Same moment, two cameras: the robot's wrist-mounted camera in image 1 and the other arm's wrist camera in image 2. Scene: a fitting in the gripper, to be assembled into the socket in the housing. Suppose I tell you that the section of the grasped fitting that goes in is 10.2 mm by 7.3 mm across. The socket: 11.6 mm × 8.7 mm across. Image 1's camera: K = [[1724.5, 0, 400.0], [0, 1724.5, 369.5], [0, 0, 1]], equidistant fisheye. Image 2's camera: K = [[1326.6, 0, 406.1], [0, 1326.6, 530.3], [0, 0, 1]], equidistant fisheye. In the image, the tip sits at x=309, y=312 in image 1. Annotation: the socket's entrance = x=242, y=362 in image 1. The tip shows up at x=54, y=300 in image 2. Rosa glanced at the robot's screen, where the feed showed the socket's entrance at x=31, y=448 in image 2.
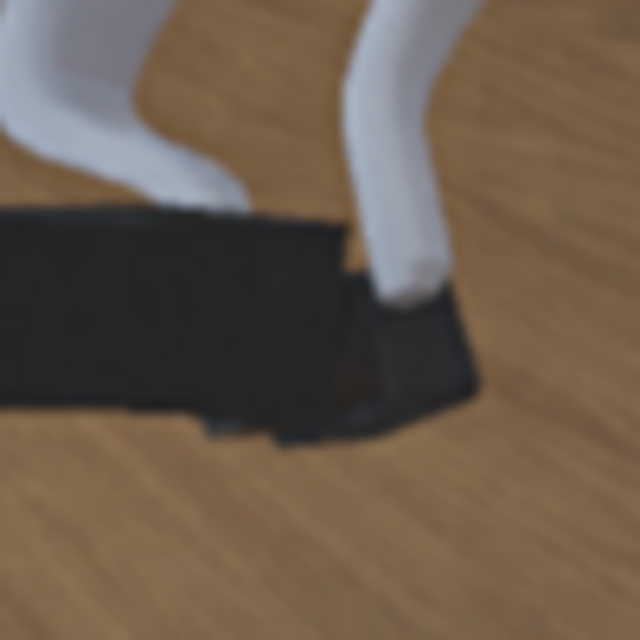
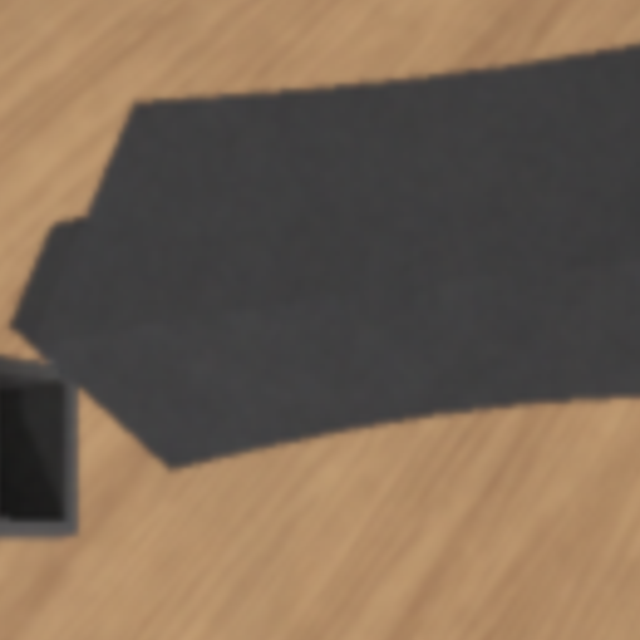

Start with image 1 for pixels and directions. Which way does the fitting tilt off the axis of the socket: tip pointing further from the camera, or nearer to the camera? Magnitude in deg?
0°
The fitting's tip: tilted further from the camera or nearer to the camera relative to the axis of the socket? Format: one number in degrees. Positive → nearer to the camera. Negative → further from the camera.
0
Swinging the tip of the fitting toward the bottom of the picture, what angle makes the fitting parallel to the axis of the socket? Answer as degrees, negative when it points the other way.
-1
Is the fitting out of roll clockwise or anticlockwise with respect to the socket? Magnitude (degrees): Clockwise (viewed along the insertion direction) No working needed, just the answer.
Clockwise, 27°
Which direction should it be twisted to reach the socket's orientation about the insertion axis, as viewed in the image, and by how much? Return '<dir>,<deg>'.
counterclockwise,27
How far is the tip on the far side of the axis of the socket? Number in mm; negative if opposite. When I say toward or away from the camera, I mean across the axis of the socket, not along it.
-10.7
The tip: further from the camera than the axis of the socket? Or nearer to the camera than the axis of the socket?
Nearer
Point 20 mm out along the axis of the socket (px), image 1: x=90, y=365
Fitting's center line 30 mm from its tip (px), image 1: x=62, y=305
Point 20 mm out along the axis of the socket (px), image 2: x=236, y=433
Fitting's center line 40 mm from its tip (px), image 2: x=525, y=232
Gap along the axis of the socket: 3.0 mm
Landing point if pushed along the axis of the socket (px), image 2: x=27, y=305
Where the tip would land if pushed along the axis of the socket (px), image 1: x=330, y=312
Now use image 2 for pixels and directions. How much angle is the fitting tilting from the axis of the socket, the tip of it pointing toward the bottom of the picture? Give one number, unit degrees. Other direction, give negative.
0
